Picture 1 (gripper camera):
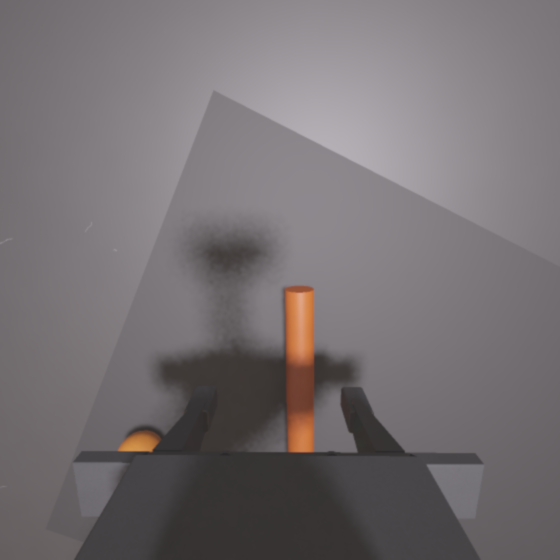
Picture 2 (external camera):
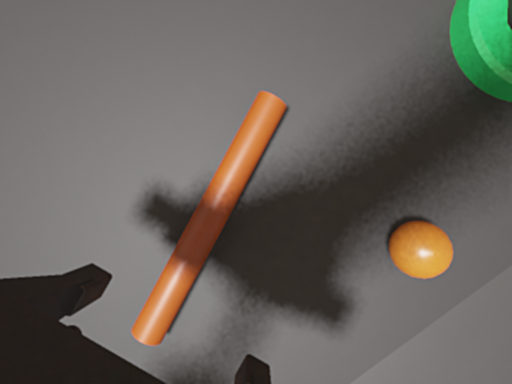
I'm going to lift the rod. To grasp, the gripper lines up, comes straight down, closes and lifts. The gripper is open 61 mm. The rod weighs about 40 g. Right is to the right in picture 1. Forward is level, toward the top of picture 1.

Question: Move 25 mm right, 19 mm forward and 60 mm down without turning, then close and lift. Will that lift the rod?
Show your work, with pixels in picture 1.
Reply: Open fingertips: [270, 318] and [361, 318]
Their height above the table: 7 mm
Way in: clear.
The fingers overlap it by 12 mm from their tips.
Width at the pads: 19 mm
Once gripped, the pads press on it head-on.
Weight: about 40 g
Center of mass: [300, 396], 57 mm horizontally from the middle of where it's gripped
The pads can hold that.
Answer: Yes
